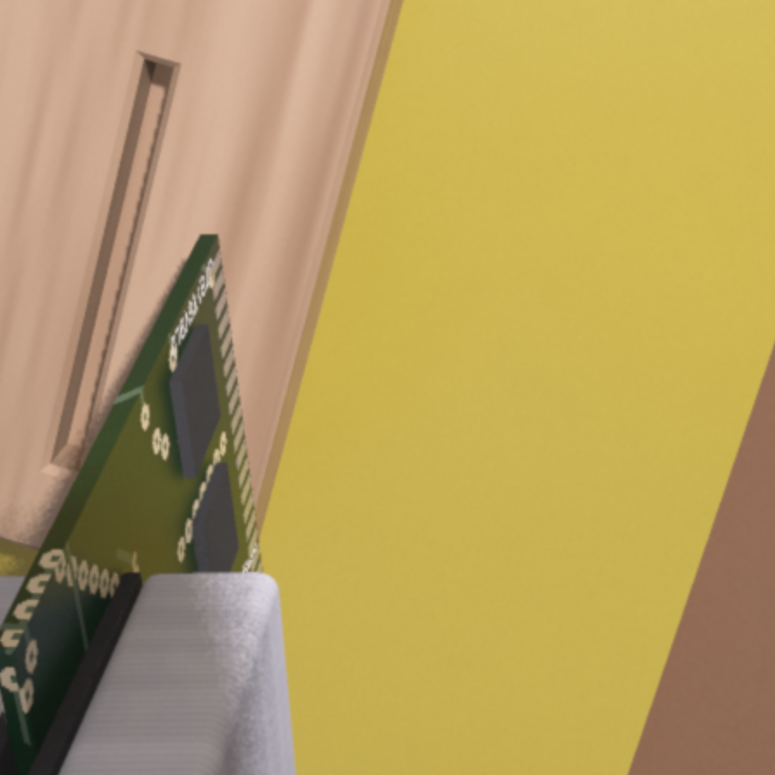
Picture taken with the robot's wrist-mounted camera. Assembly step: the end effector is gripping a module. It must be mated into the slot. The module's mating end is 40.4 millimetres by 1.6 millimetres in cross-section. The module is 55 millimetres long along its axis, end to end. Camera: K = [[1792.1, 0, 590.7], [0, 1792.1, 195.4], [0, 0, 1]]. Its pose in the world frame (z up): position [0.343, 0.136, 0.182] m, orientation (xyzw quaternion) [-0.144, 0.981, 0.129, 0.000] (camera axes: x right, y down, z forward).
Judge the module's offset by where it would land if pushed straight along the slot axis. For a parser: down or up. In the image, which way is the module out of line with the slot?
down
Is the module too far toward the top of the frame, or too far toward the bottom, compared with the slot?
Too far toward the bottom
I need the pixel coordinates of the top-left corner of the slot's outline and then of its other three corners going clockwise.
(141, 59), (172, 68), (76, 475), (47, 466)
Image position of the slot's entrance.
(107, 274)
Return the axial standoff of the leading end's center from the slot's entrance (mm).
4.3 mm
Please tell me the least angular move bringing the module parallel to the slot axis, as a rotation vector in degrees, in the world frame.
[11, 3, 0]
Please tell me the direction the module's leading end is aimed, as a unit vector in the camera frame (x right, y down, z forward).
[0.04, -0.45, 0.89]
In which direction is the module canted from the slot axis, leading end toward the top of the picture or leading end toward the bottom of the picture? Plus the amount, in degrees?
up, 11.9°
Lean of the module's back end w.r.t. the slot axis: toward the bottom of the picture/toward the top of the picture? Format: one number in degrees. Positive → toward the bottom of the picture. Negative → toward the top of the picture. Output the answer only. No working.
11.9
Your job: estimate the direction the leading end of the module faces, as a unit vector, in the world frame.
[0.05, -0.20, -0.98]
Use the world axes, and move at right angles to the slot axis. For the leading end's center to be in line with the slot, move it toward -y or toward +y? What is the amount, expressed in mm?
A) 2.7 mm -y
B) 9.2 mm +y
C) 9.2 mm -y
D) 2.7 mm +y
C
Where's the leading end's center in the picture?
(235, 424)
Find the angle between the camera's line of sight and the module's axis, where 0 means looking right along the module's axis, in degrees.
36.3°
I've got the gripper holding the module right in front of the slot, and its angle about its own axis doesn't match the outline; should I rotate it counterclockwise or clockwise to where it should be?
Rotate it 17.3° clockwise.
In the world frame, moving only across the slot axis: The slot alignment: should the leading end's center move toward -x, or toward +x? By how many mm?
+x, 15.6 mm
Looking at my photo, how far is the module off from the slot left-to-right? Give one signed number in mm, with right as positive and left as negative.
+12.4 mm
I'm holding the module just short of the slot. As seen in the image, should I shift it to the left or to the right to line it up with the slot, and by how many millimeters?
To the left, 12.4 mm
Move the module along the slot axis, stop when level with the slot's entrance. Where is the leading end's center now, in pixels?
(245, 408)
